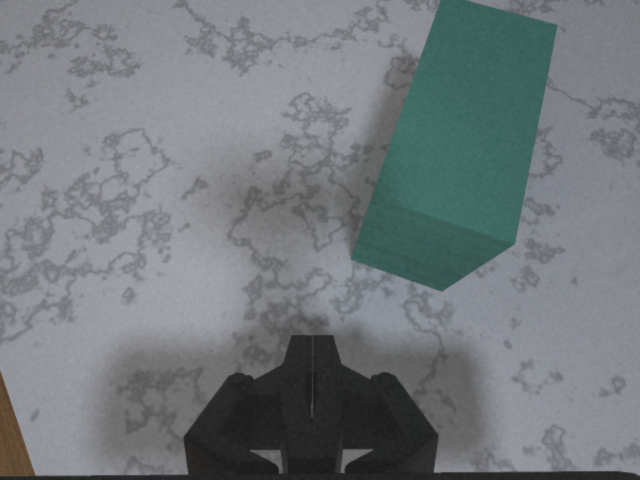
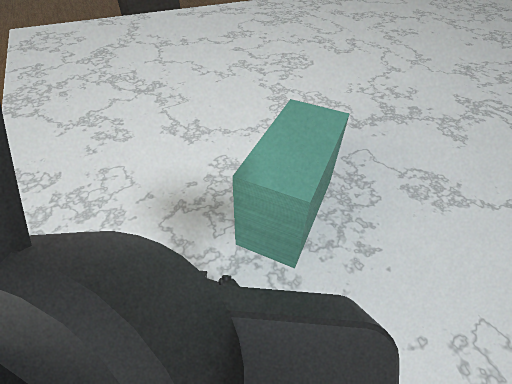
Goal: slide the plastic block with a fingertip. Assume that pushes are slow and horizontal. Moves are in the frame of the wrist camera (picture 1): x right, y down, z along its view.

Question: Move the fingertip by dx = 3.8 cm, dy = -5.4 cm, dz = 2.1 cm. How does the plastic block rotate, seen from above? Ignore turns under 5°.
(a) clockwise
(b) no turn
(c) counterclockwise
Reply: b

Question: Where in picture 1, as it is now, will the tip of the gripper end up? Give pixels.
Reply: (403, 215)

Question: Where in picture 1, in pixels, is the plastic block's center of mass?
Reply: (442, 155)

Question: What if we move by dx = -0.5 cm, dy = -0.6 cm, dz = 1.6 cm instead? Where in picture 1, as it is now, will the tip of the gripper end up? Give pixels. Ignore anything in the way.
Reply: (301, 331)

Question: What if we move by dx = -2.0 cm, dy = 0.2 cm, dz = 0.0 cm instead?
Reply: (257, 363)

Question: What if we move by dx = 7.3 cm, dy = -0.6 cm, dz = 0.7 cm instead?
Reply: (501, 336)

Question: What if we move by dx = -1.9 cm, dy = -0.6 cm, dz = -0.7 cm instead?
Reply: (257, 347)
